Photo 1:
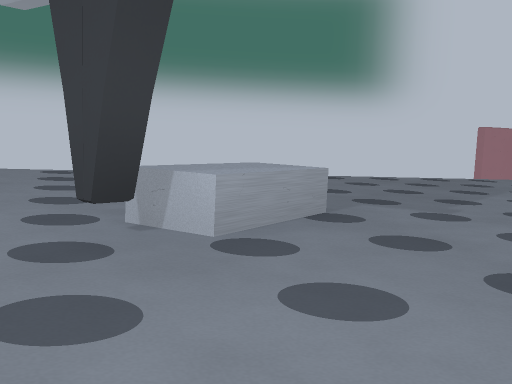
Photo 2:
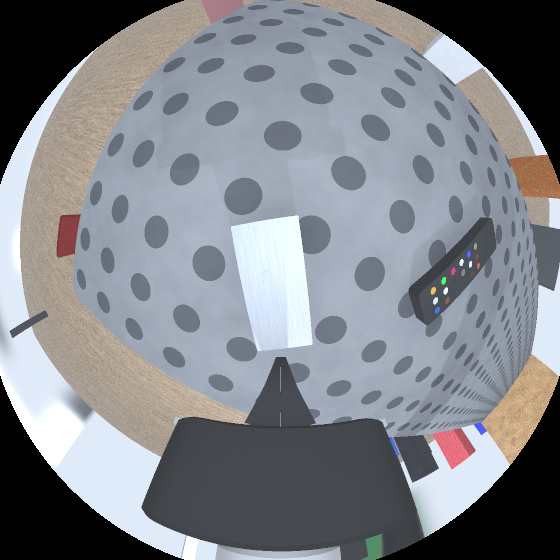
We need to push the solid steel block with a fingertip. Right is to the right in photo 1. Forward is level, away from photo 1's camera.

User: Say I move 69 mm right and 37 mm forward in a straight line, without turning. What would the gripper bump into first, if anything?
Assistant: The solid steel block
